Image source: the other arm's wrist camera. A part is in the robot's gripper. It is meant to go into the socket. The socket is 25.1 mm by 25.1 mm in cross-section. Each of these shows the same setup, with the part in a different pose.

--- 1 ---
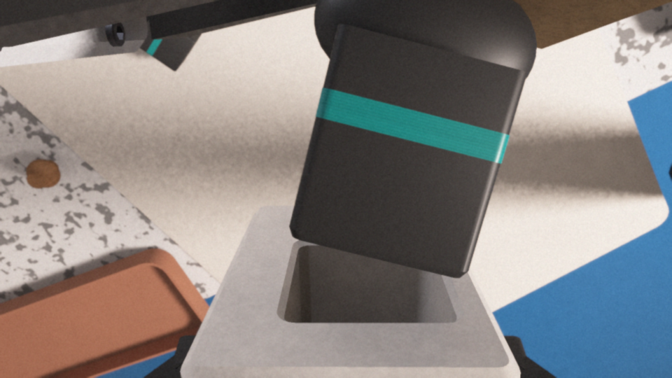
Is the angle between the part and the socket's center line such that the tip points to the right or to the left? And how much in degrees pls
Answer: left, 14 degrees

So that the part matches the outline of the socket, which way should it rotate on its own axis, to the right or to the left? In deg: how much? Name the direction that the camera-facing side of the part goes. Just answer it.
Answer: 0 degrees

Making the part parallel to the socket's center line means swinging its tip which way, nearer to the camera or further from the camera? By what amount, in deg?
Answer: further, 13 degrees

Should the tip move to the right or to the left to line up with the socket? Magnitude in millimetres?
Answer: left, 0.5 mm
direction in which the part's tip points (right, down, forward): [-0.24, 0.96, 0.13]
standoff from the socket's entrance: 8.1 mm

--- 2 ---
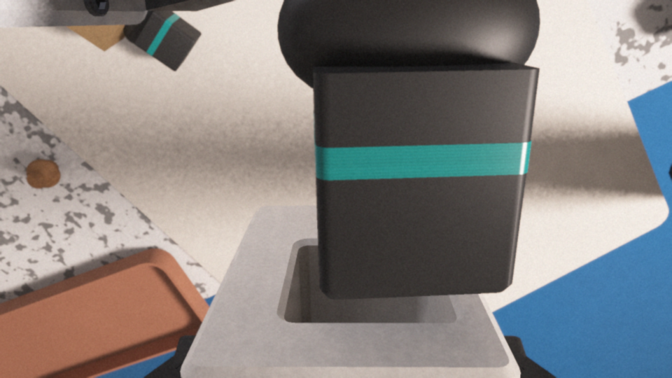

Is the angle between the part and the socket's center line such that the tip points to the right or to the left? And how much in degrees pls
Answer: 0 degrees

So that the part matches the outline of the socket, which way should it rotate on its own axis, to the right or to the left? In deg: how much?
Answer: left, 4 degrees

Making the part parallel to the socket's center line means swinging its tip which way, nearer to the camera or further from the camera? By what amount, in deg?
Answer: 0 degrees

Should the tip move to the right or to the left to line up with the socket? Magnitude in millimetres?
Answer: left, 5.2 mm
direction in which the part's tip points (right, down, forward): [0.01, 0.94, 0.34]
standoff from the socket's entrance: 7.3 mm

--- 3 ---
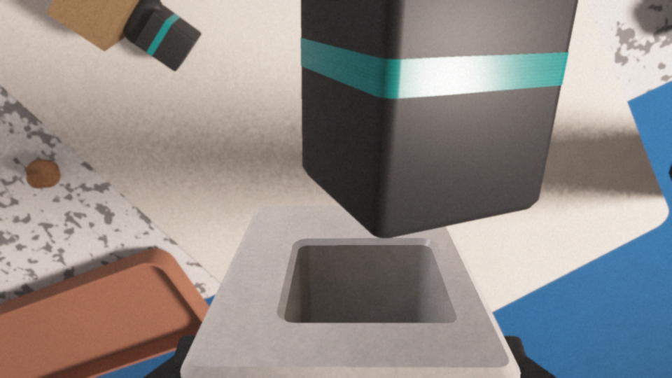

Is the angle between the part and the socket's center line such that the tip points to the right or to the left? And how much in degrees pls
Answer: left, 2 degrees

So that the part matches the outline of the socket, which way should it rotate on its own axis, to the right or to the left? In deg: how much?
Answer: left, 25 degrees

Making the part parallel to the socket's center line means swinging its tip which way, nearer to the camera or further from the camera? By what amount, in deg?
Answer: nearer, 3 degrees

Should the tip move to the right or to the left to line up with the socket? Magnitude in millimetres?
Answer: left, 6.3 mm
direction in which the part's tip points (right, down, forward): [-0.02, 0.92, 0.38]
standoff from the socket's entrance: 17.4 mm

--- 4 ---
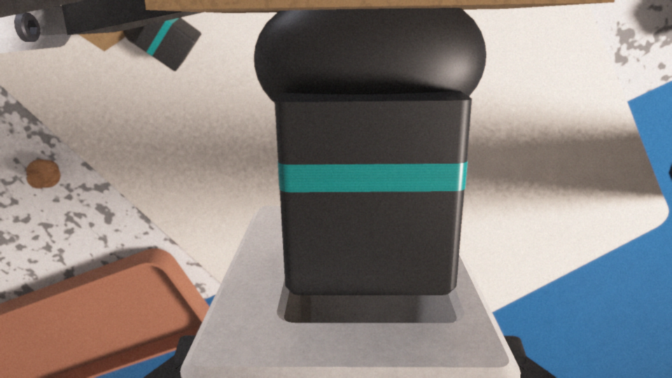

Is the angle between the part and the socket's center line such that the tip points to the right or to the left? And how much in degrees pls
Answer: 0 degrees

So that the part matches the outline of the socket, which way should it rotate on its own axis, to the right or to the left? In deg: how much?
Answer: 0 degrees

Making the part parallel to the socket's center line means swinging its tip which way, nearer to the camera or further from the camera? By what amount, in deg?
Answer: 0 degrees

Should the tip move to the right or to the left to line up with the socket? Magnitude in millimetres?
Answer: 0.0 mm
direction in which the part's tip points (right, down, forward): [0.01, 0.94, 0.34]
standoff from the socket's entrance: 3.2 mm

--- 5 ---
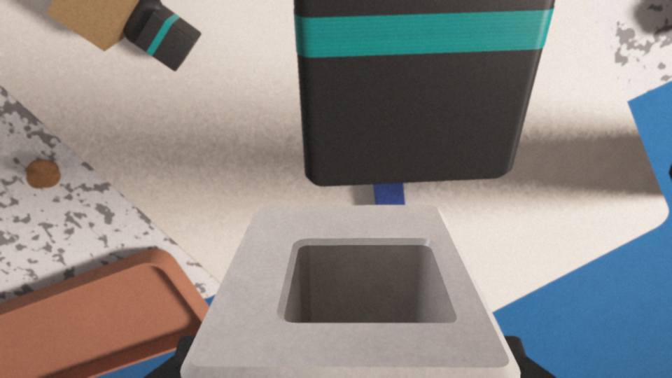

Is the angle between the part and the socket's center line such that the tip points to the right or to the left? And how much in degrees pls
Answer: left, 2 degrees

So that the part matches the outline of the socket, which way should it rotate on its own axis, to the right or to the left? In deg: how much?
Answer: left, 4 degrees

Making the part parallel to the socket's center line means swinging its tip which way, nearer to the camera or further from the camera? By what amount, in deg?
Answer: nearer, 18 degrees

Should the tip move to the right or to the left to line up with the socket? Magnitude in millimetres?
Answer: left, 3.7 mm
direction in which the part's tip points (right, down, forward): [0.01, 0.80, 0.61]
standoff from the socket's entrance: 25.3 mm
